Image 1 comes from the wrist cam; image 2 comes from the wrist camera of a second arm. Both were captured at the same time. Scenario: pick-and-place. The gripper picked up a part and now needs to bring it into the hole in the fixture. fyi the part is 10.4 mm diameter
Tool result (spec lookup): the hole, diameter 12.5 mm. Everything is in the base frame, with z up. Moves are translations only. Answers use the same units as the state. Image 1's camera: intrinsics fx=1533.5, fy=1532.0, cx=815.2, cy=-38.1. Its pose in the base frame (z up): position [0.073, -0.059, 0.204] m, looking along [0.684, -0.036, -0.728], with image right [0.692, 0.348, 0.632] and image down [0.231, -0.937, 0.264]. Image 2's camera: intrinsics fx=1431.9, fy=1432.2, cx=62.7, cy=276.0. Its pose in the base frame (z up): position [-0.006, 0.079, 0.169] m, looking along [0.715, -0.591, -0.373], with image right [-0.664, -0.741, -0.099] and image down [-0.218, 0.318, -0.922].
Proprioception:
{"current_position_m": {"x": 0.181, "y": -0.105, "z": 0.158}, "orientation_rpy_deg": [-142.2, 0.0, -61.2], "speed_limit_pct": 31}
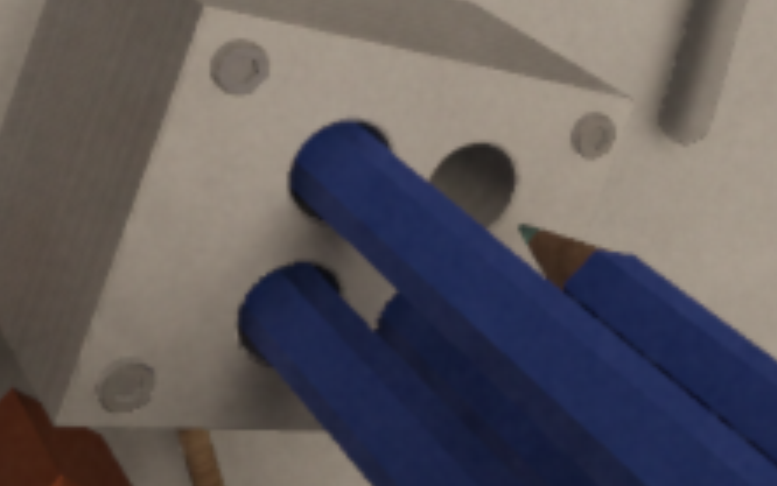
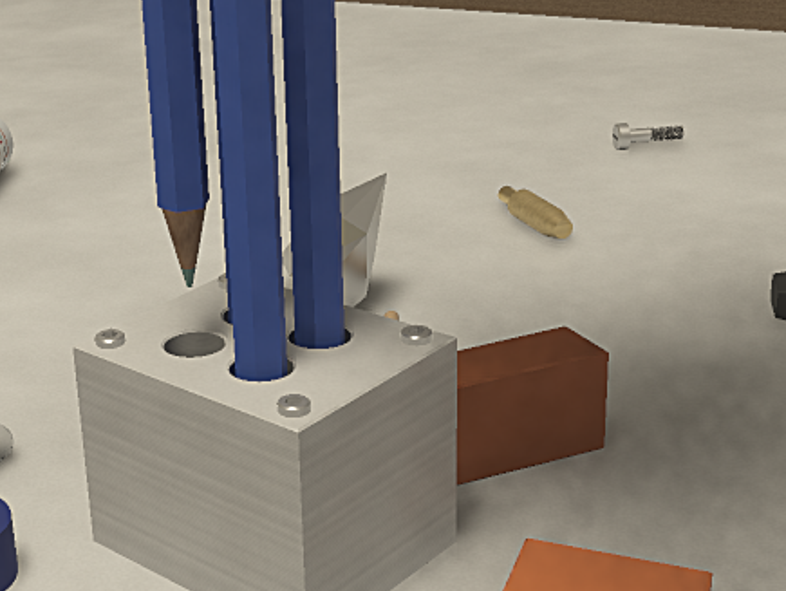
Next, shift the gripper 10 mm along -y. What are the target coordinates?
{"x": 0.181, "y": -0.115, "z": 0.158}
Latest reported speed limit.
31%
